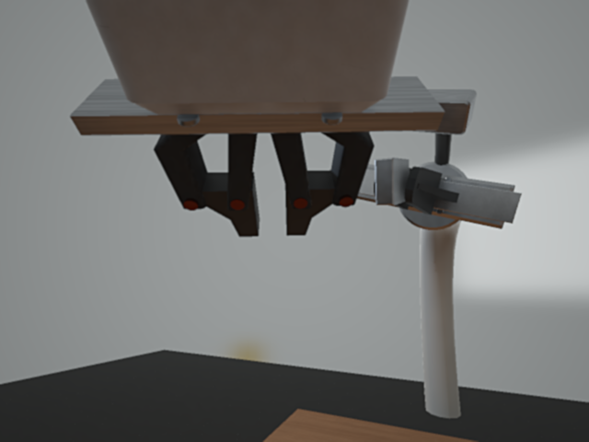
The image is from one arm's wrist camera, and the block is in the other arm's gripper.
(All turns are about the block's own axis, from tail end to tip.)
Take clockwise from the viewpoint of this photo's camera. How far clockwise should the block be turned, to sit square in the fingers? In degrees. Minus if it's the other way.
13
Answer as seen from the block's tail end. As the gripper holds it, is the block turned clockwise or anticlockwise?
Clockwise
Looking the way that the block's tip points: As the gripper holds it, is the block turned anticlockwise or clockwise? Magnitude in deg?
13° clockwise
